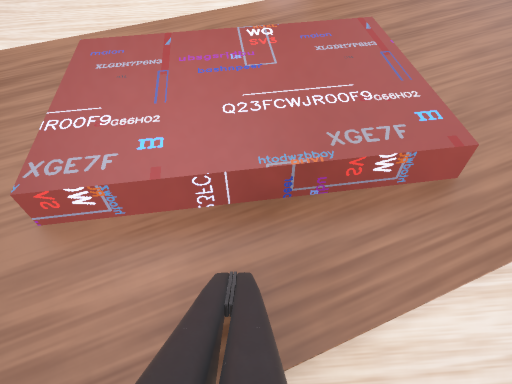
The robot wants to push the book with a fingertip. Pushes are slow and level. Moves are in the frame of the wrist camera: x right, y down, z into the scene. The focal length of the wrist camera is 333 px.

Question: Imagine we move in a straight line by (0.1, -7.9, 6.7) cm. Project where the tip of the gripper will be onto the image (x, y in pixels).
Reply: (242, 106)

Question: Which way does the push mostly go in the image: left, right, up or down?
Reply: up

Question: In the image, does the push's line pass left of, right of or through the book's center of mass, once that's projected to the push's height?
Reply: Through it

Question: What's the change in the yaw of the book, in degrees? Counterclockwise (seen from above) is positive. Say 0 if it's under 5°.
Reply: 0
